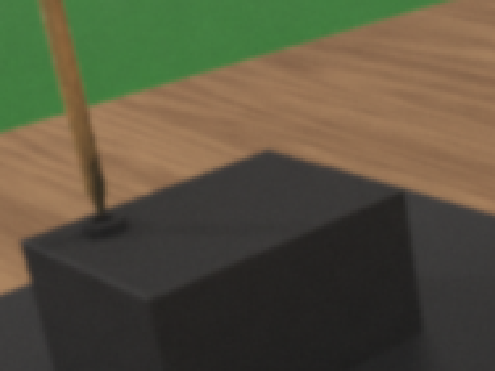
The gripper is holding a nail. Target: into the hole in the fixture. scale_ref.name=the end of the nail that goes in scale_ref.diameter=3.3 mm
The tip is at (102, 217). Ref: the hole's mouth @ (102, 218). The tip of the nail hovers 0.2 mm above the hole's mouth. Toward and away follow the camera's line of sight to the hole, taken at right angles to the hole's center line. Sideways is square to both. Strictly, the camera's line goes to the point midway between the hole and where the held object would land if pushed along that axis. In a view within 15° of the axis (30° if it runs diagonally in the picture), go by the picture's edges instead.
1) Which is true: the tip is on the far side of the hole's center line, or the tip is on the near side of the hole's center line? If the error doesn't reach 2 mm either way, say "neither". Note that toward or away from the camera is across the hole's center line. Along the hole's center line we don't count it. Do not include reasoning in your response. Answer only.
neither
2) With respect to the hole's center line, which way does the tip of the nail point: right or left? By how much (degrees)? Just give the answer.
0°
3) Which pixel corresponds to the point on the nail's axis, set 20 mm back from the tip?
(74, 101)
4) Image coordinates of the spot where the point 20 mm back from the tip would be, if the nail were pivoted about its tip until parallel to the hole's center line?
(74, 101)
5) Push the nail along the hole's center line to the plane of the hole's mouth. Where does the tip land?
(102, 218)
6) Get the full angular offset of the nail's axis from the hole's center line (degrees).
1
